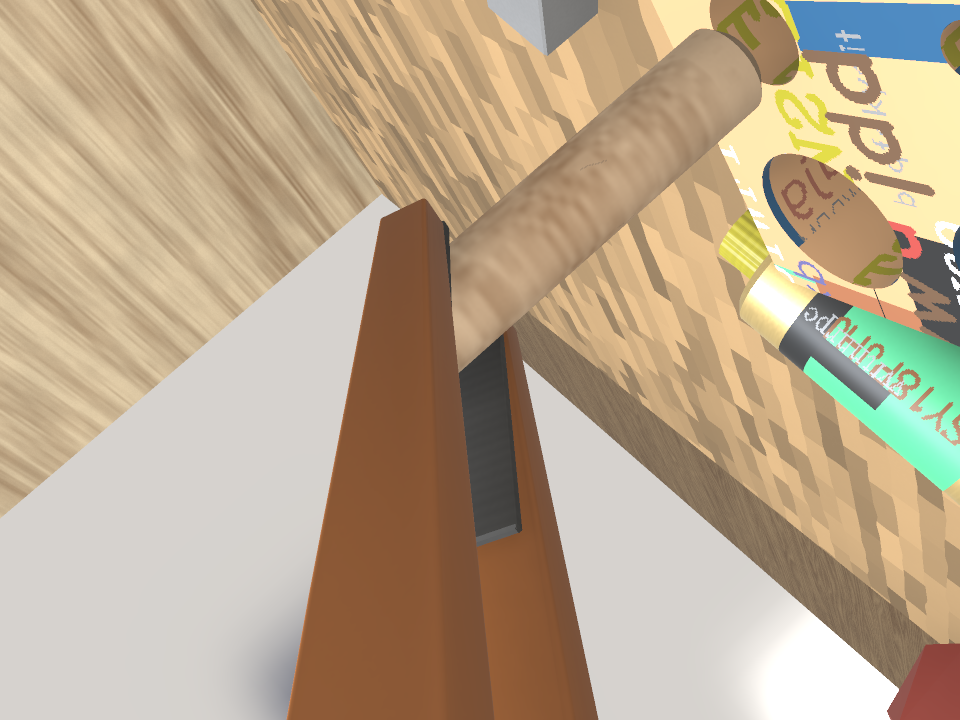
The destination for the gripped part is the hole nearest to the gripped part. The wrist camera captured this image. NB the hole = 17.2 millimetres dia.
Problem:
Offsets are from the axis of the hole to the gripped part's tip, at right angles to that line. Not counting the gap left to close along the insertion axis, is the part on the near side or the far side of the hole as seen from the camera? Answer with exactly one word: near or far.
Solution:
far

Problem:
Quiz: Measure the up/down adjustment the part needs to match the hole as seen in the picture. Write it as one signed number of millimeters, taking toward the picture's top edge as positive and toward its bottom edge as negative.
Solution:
+1.0 mm

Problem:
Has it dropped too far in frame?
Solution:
Yes
